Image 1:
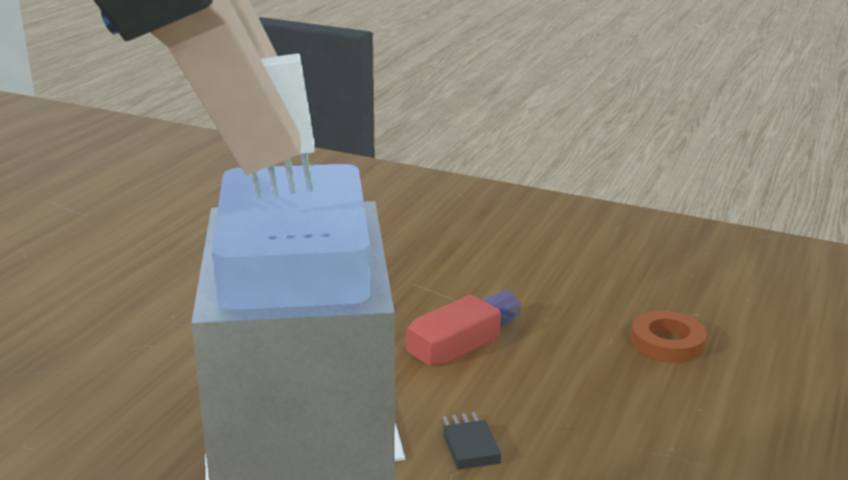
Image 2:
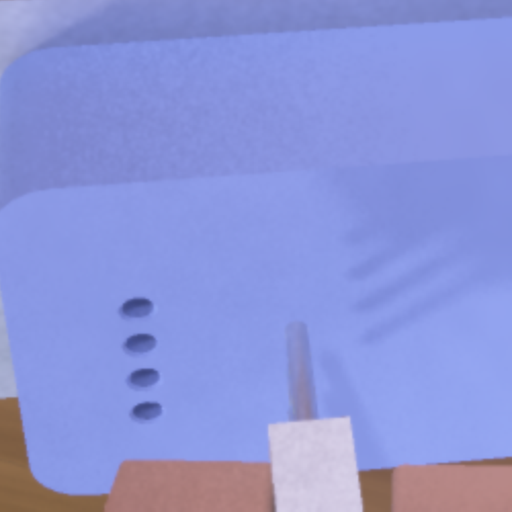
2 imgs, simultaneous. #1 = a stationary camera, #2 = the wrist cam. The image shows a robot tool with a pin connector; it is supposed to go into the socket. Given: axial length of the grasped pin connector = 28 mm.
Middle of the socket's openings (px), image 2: (143, 363)
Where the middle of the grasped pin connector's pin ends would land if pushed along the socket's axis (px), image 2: (291, 325)
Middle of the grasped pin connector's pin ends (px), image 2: (297, 390)

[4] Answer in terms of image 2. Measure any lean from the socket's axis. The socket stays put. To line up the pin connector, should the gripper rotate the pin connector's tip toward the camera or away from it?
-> Rotate the tip 6° toward the camera.

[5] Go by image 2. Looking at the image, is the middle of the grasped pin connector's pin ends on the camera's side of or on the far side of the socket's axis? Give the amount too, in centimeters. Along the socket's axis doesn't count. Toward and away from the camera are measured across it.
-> Camera's side, 0.26 cm
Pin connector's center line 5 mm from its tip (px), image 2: (305, 454)

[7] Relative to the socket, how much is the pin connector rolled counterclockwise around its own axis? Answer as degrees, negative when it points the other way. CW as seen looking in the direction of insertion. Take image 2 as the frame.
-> 0
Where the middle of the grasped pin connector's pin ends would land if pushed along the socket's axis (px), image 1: (286, 216)

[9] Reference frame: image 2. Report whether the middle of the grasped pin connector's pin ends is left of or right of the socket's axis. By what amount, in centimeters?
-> Right, 0.94 cm

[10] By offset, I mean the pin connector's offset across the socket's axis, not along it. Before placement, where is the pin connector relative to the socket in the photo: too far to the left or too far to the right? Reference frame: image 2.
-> It's too far to the right.
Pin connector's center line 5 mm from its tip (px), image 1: (280, 171)
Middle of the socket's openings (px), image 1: (298, 235)
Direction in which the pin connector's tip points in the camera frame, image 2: [-0.14, -0.56, 0.82]
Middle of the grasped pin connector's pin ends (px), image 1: (284, 194)
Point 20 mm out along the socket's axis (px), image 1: (293, 141)

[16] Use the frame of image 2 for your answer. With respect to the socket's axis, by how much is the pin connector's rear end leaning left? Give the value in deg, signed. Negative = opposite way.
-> 0

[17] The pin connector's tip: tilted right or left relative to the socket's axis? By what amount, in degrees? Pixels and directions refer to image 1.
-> Right, 6°
